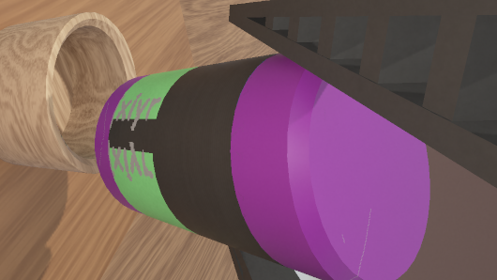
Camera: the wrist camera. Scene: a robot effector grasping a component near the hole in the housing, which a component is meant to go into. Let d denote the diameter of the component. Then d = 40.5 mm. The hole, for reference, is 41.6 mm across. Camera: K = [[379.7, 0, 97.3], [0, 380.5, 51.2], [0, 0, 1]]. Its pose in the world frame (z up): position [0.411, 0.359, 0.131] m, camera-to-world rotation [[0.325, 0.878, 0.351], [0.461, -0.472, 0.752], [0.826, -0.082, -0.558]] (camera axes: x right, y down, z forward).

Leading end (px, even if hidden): [149, 141]
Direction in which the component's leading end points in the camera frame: [-0.48, 0.15, 0.86]
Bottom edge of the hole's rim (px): [99, 159]
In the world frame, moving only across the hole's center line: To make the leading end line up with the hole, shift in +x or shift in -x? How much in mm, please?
17.5 mm -x
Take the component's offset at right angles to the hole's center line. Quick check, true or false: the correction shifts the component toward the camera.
True
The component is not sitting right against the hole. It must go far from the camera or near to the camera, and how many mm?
Near to the camera, by 8.7 mm.
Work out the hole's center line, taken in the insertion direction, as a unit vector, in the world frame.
[0.00, 0.00, -1.00]
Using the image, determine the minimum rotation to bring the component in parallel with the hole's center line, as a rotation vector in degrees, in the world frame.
[-21, 17, 0]
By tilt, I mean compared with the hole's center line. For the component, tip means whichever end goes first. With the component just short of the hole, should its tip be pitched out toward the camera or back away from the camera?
Out toward the camera
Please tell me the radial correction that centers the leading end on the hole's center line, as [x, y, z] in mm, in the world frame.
[-17.5, 2.2, 0.0]
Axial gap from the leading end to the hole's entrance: 12.6 mm
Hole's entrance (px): [100, 90]
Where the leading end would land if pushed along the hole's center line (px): [114, 139]
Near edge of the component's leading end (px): [97, 143]
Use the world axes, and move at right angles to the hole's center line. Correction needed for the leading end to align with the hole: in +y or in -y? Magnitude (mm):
2.2 mm +y
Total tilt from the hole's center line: 27°
